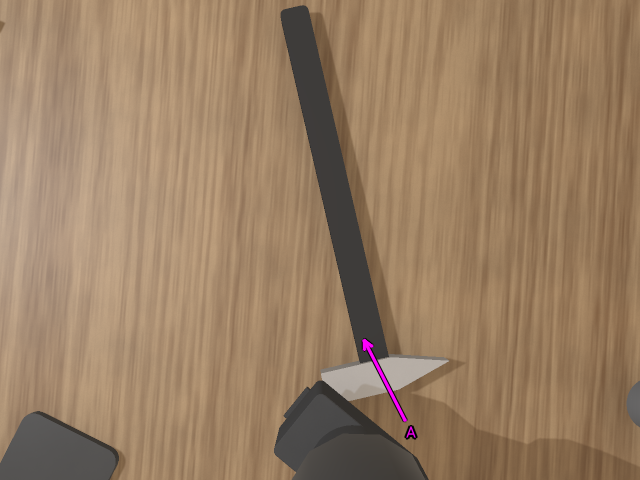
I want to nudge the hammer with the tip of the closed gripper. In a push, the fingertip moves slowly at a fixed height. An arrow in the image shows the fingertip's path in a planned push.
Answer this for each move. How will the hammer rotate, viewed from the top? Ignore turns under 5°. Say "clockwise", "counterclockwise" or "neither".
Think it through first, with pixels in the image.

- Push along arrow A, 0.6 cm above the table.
Center of mass: (367, 344)
Path: (404, 420) to (364, 340)
The line of the push goes through the center of mass.
That leaves almost no lever to turn it.
Answer: neither
